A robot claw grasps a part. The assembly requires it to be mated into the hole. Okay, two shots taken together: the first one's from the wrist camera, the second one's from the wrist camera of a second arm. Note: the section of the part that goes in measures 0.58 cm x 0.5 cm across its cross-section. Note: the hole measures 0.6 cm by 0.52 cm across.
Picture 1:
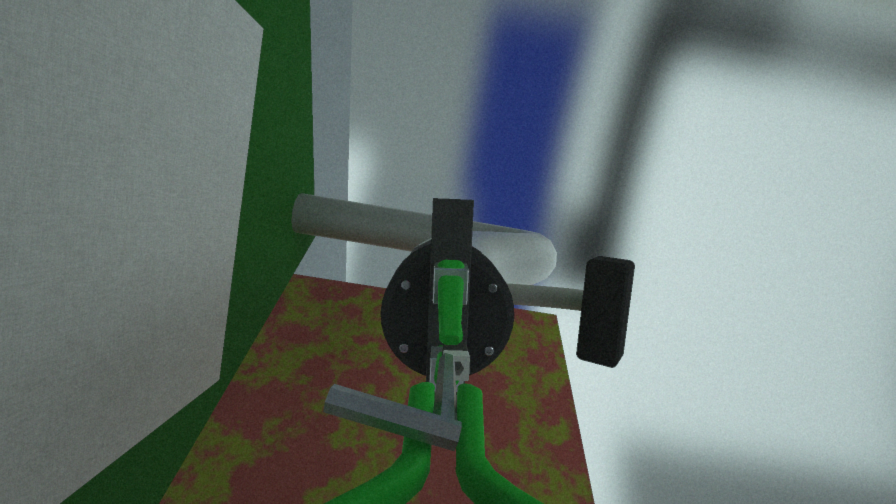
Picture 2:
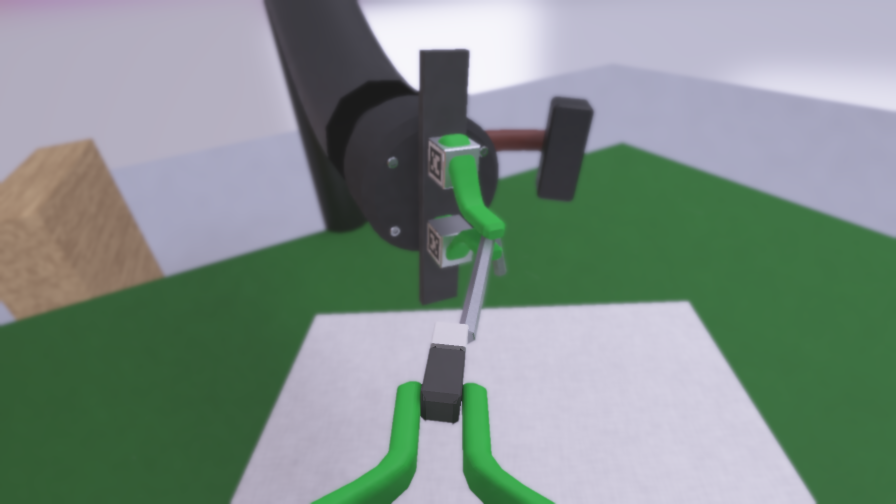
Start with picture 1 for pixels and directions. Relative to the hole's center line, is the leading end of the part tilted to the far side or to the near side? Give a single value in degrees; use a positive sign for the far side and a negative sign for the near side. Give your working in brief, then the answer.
Leading end at (447, 360)
50 mm back along its center line: (445, 402)
If it were straight, that would be at (451, 418)
The difference has a component of 15.9 px to the near side
At about 4.03 px/mm, that's 15.9 / 4.03 = 3.9 mm
Its rear end leans asin(3.9 / 50) = 4° that way, so its leading end points to the far side
Answer: 4

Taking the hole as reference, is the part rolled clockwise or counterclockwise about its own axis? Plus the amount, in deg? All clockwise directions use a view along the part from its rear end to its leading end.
14° clockwise

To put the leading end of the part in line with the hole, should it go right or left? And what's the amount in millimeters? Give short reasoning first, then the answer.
Leading end at (447, 360), hole at (456, 368)
Gap along the axis ≈ 3.8 mm
Pushed straight in, it lands at (446, 357)
Its miss has a component of 8.0 px left
Scale that way ≈ 2.72 px/mm
Offset = 8.0 / 2.72 = 2.9 mm
Answer: 2.9 mm right

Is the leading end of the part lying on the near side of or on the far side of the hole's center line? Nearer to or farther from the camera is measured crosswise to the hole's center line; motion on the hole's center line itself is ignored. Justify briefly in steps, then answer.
Picture 1: leading end at (447, 360), hole at (456, 368)
Picture 2: leading end at (465, 337), hole at (450, 336)
Let g be the gap along the axis, d the offset away from picture 1's camera, and s the offset to the right in picture 1
s ≈ -2.9 mm
In picture 1 it looks -3.1 mm out along the axis: 0.29 g + 0.96 d + 0.03 s = -3.1
In picture 2 it looks 0.3 mm out along the axis: 0.7 g + 0.04 d + 0.71 s = 0.3
Solving: g = 3.6 mm, d = -4.2 mm
Answer: Near side
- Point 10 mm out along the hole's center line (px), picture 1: (457, 377)
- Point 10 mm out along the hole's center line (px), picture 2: (454, 312)
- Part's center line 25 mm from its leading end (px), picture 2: (477, 286)
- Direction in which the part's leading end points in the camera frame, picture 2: [-0.18, 0.49, -0.85]
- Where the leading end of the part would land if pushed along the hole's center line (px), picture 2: (464, 347)
